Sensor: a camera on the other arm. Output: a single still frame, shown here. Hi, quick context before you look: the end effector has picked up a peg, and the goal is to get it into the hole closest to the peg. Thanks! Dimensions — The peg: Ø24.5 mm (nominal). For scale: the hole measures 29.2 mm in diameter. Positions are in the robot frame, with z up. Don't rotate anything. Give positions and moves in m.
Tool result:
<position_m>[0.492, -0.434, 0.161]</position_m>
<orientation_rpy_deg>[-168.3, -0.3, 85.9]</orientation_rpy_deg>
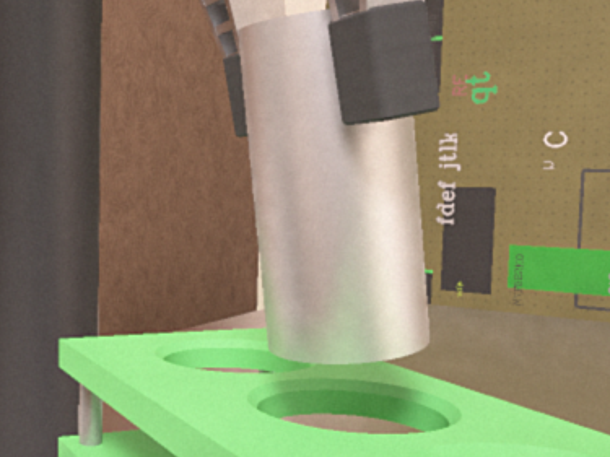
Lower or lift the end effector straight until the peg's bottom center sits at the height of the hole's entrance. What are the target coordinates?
[0.492, -0.434, 0.151]
